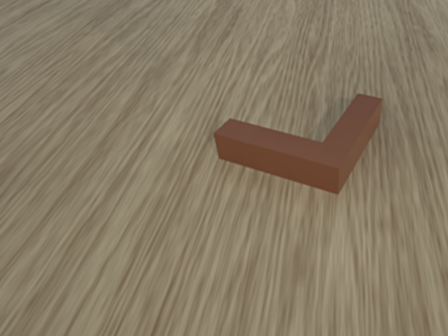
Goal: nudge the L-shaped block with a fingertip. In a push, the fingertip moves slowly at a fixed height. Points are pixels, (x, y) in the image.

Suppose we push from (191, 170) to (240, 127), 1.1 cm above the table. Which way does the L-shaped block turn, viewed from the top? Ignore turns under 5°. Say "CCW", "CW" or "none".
CW
